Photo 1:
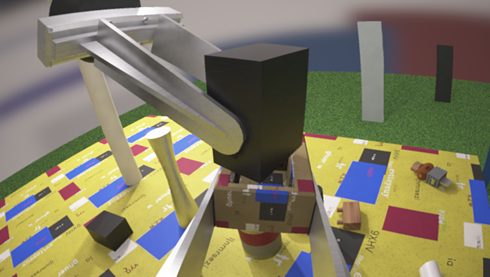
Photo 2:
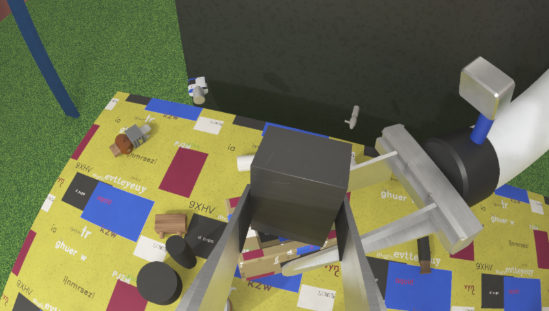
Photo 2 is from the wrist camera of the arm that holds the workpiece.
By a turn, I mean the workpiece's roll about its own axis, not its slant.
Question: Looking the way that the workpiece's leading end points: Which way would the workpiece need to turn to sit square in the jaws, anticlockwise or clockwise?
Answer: Anticlockwise
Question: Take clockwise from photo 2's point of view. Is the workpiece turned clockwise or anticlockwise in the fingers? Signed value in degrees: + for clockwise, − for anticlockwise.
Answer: 9
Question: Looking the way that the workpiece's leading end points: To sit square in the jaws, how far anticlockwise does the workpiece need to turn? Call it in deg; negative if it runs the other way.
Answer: 9
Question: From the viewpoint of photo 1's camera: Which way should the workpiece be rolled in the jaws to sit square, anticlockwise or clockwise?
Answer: Anticlockwise
